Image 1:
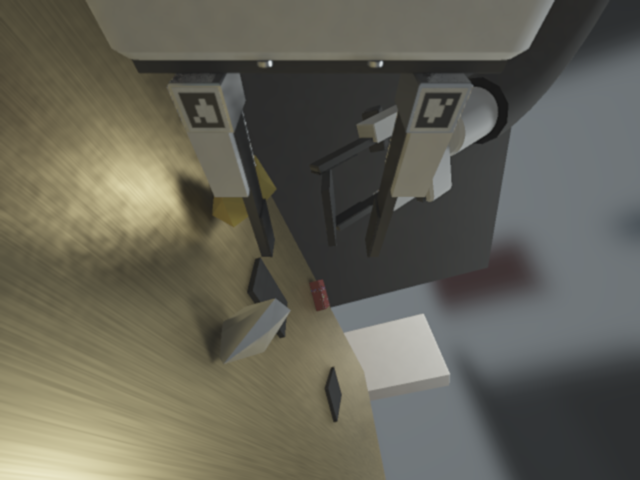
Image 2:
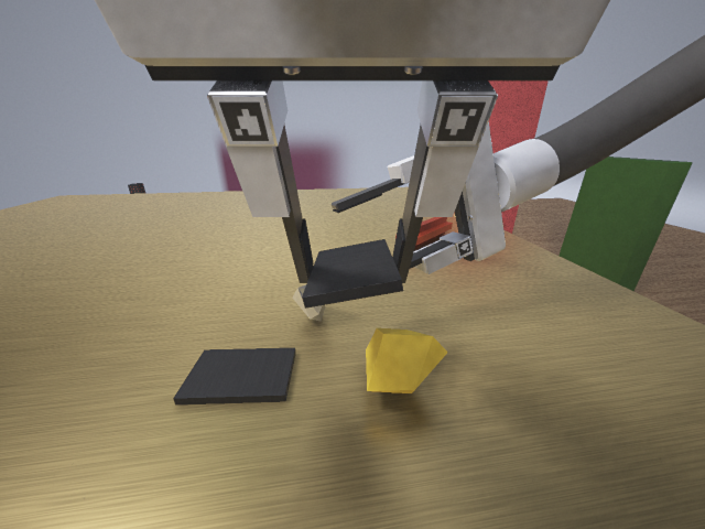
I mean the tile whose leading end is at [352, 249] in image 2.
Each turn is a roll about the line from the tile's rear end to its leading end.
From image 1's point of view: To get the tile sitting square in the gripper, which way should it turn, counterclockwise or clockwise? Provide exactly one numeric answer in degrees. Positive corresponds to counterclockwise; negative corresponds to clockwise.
11

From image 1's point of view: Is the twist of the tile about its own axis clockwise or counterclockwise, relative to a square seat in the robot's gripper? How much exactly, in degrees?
clockwise, 11 deg

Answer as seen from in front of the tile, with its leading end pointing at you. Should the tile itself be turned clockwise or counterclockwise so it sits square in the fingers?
counterclockwise

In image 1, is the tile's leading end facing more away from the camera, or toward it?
toward

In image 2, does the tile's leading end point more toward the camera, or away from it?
away
